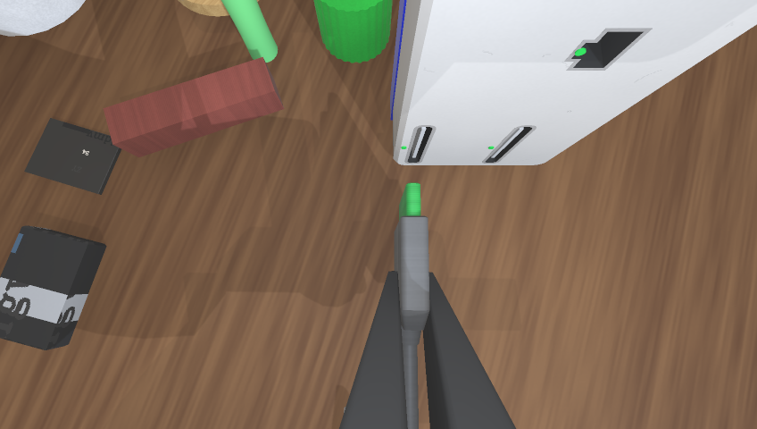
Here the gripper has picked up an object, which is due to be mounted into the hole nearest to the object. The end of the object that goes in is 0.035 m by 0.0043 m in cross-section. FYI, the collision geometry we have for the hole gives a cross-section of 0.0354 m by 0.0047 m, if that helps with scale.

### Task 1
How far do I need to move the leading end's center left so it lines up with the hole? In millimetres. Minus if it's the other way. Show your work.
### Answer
Leading end at (408, 195), hole at (418, 147)
Gap along the axis ≈ 17.7 mm
Pushed straight in, it lands at (407, 145)
Its miss has a component of 11.1 px left
Scale that way ≈ 2.87 px/mm
Offset = 11.1 / 2.87 = 3.9 mm
So: -3.9
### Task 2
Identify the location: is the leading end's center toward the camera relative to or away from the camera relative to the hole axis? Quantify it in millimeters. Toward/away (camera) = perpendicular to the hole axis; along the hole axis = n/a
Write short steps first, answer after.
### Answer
Leading end at (408, 195), hole at (418, 147)
Gap along the axis ≈ 17.7 mm
Pushed straight in, it lands at (407, 145)
Its miss has a component of 1.8 px toward the camera
Scale that way ≈ 1.01 px/mm
Offset = 1.8 / 1.01 = 1.8 mm
So: Toward, 1.8 mm
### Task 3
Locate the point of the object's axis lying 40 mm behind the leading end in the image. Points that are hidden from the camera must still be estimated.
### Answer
(409, 317)
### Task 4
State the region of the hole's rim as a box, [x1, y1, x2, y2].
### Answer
[407, 126, 431, 162]
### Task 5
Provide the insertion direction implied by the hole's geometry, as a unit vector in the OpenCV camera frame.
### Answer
[-0.01, -0.99, 0.17]
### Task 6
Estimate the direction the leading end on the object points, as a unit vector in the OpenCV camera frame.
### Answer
[0.00, -0.99, 0.17]
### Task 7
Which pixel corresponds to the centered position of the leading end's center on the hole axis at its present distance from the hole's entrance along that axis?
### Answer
(419, 196)
